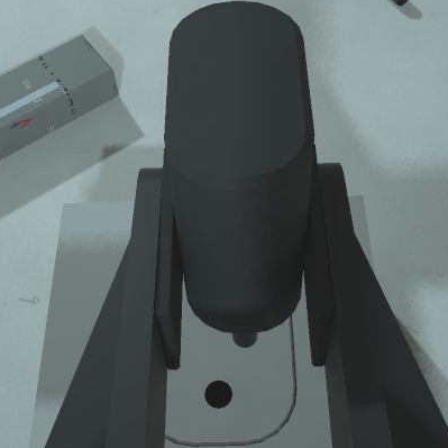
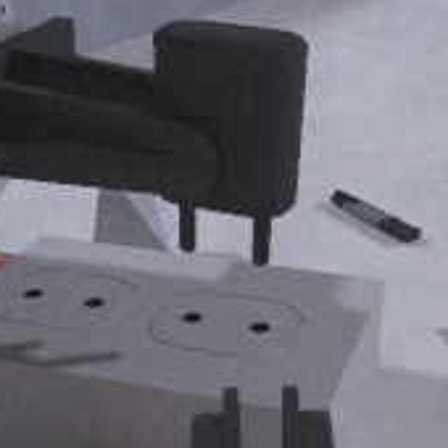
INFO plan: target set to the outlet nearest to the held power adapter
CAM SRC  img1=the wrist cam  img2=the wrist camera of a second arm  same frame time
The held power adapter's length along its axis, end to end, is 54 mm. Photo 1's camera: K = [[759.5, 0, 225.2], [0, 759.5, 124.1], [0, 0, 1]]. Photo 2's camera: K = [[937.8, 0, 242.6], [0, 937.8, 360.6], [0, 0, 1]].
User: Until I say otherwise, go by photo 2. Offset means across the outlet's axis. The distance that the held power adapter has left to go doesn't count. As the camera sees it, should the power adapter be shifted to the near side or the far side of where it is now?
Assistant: the far side
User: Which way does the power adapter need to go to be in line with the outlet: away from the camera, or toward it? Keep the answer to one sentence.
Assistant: It needs to go away from the camera.
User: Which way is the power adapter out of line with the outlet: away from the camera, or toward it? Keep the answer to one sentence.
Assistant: It is out of line toward the camera.
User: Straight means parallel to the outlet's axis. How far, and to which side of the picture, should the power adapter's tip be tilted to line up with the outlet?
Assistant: 3.3° to the right
